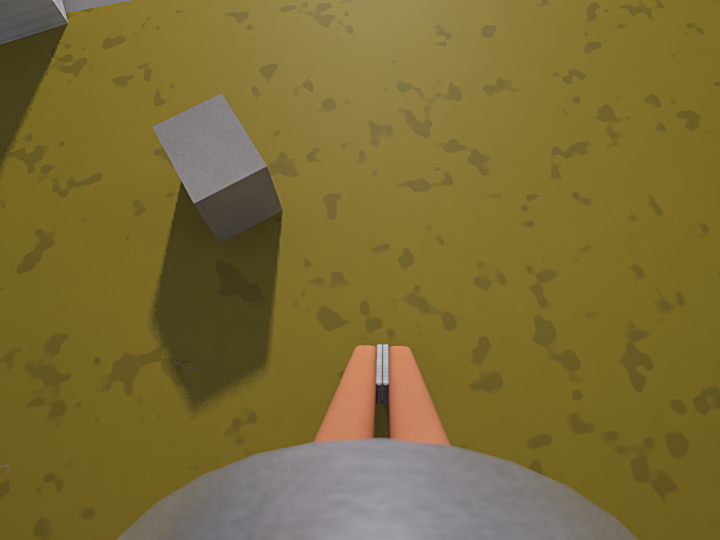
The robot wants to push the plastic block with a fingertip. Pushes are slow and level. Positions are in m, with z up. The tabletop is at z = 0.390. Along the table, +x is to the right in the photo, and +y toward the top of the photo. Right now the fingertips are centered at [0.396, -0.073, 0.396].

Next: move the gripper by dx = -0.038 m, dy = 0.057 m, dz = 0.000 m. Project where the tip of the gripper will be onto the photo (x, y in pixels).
[261, 179]

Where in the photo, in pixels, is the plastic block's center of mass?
[220, 170]

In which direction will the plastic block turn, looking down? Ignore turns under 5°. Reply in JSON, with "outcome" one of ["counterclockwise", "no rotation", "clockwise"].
{"outcome": "counterclockwise"}
